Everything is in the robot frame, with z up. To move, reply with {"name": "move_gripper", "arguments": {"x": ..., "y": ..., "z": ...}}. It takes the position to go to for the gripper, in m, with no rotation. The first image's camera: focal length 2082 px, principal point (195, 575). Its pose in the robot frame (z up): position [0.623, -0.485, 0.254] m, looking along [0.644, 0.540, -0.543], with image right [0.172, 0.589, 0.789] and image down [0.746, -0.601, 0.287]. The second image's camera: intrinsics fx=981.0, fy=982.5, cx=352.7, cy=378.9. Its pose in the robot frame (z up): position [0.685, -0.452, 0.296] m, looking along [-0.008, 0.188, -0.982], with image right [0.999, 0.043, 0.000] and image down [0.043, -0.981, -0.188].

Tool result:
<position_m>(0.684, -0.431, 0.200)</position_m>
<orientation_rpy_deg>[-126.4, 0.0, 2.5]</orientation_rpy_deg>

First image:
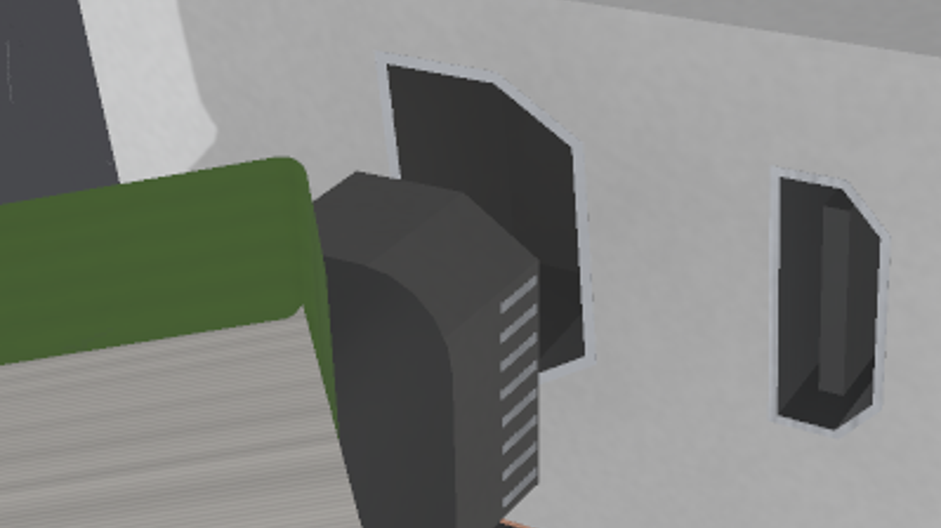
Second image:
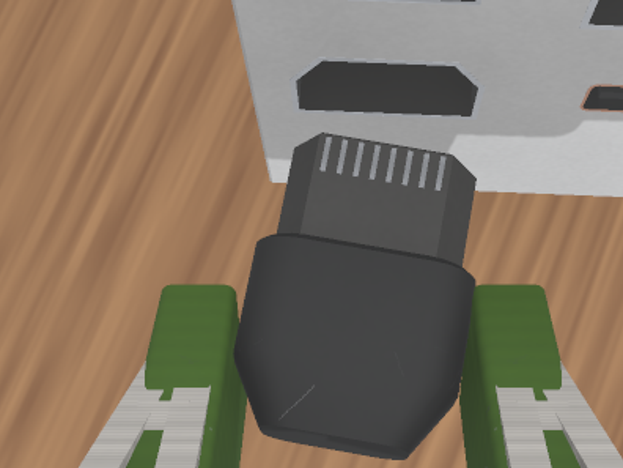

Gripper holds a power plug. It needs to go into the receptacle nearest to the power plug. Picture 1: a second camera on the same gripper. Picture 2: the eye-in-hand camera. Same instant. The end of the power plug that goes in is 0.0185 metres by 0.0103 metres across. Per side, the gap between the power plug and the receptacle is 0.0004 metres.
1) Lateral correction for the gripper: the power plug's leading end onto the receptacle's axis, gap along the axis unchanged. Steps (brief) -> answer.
Now at (0.684, -0.431, 0.200)
Move by (0.000, 0.000, -0.004)
x: 0.684 + 0.000 = 0.684
y: -0.431 + 0.000 = -0.431
z: 0.200 - 0.004 = 0.196
Final answer: {"name": "move_gripper", "arguments": {"x": 0.684, "y": -0.431, "z": 0.196}}

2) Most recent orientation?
[-126.4, 0.0, 2.5]
